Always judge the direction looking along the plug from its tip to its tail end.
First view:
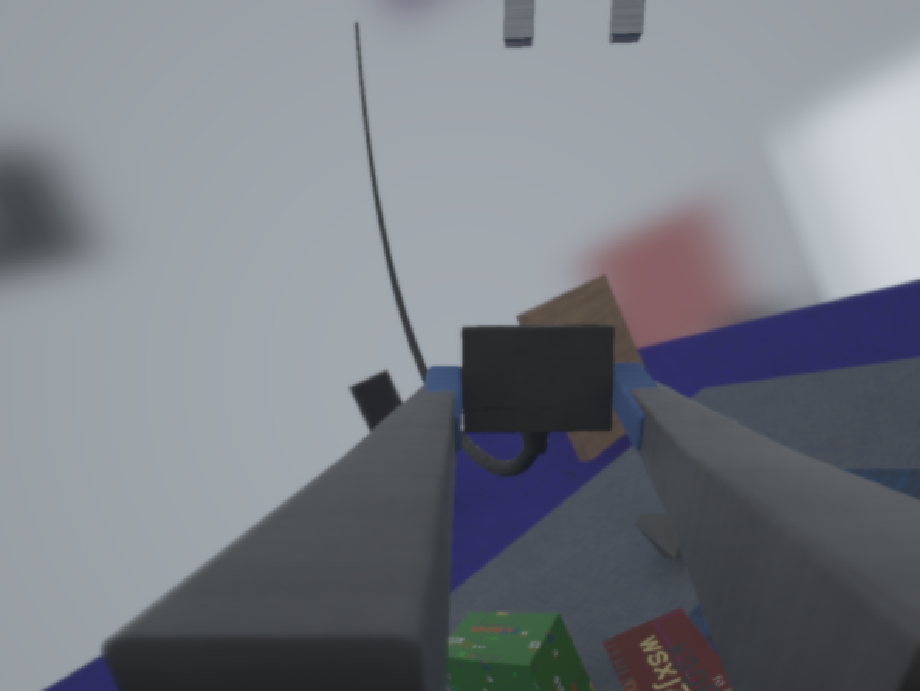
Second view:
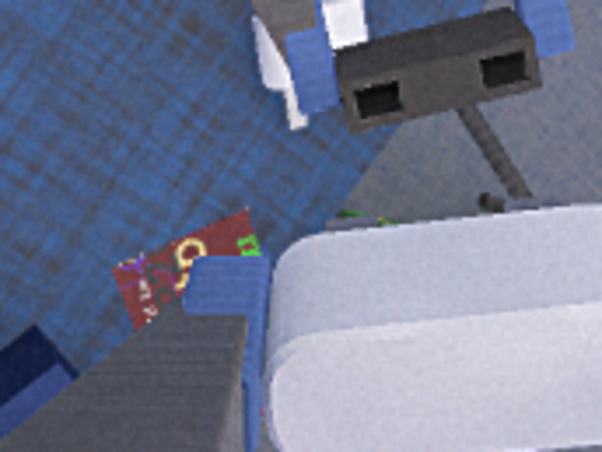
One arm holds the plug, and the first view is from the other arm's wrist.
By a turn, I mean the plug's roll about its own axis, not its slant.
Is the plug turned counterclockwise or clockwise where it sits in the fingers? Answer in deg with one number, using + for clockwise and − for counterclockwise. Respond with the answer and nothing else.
7
